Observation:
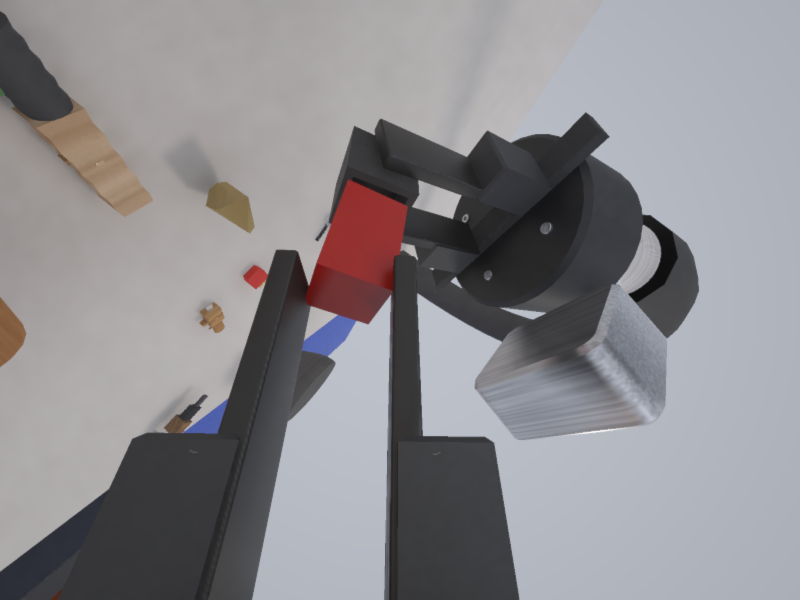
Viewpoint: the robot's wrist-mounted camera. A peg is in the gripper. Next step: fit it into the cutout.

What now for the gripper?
Swing the peg's tail end 7 degrees right, pivoting on its tip. Move the peg 1 mm right and 5 mm away from the camera. Then push it straight in.
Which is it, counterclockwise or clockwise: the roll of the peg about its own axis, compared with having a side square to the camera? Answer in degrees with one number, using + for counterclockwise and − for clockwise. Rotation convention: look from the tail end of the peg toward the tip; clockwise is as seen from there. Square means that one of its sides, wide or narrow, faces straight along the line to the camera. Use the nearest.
-7
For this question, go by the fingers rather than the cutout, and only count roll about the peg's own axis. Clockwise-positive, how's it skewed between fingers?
+20°
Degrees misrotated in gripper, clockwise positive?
+20°
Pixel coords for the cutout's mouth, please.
(371, 209)
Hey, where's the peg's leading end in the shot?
(368, 216)
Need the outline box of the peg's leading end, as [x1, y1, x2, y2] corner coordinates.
[333, 179, 407, 245]
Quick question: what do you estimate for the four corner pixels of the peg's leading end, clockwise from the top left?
(348, 179), (407, 206), (385, 245), (333, 224)
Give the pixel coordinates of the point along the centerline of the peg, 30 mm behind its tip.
(346, 294)
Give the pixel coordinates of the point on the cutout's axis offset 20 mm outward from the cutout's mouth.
(367, 253)
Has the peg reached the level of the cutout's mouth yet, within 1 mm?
no
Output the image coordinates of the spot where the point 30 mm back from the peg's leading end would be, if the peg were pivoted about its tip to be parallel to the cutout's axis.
(361, 296)
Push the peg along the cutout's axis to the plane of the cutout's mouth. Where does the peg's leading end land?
(370, 197)
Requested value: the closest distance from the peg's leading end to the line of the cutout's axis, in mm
5 mm
